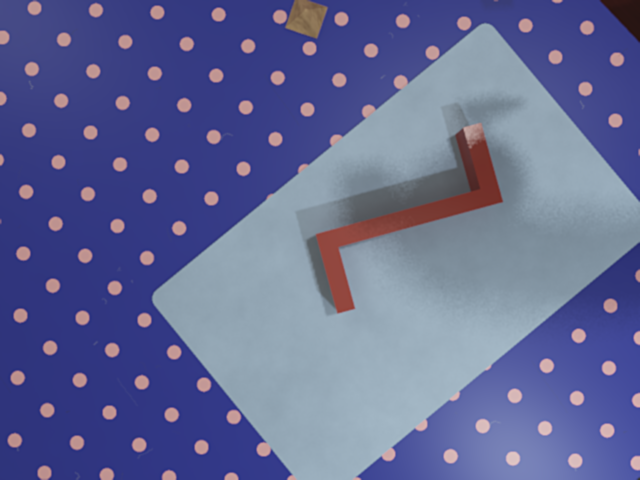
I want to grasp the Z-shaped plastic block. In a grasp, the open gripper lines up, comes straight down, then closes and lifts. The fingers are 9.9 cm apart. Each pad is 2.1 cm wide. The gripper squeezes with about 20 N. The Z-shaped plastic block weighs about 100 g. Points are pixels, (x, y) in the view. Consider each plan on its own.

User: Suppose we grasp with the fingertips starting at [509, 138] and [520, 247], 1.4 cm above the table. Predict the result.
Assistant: The fingers miss it, and close on air.

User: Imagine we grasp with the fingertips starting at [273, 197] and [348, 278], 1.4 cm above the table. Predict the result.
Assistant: A finger hits the Z-shaped plastic block on the way in.

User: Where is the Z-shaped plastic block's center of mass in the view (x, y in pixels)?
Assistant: [406, 218]

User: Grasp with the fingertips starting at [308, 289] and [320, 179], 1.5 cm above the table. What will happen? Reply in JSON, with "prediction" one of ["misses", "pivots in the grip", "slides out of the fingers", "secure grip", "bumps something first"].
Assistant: {"prediction": "slides out of the fingers"}

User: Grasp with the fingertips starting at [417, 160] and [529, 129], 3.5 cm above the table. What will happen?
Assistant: The fingers miss it, and close on air.

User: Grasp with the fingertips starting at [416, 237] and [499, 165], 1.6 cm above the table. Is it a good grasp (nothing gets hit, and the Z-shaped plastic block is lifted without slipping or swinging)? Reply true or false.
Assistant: false

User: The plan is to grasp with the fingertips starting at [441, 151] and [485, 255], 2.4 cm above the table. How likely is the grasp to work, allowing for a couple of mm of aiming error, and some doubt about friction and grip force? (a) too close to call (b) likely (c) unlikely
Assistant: a
